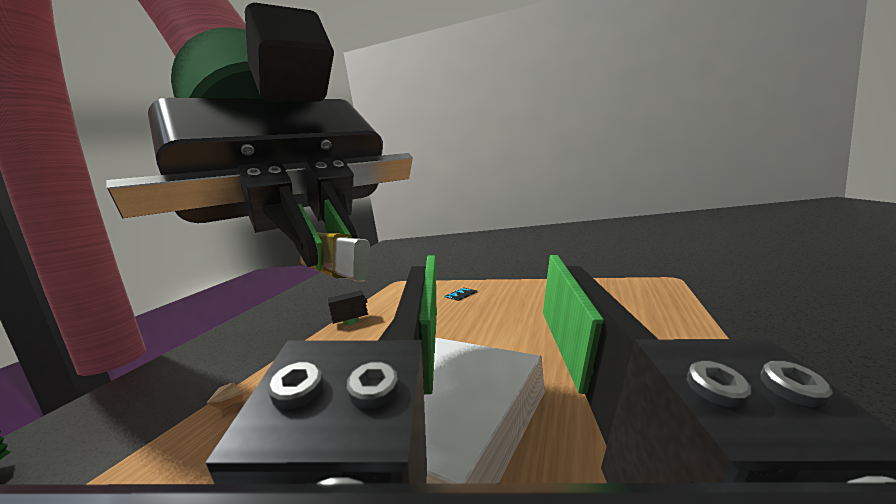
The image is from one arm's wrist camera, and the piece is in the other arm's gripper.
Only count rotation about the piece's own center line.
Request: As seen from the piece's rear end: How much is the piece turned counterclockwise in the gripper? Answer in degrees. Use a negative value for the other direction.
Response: 14
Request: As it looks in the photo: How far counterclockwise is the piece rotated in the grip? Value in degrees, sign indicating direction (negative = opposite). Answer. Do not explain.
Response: -14
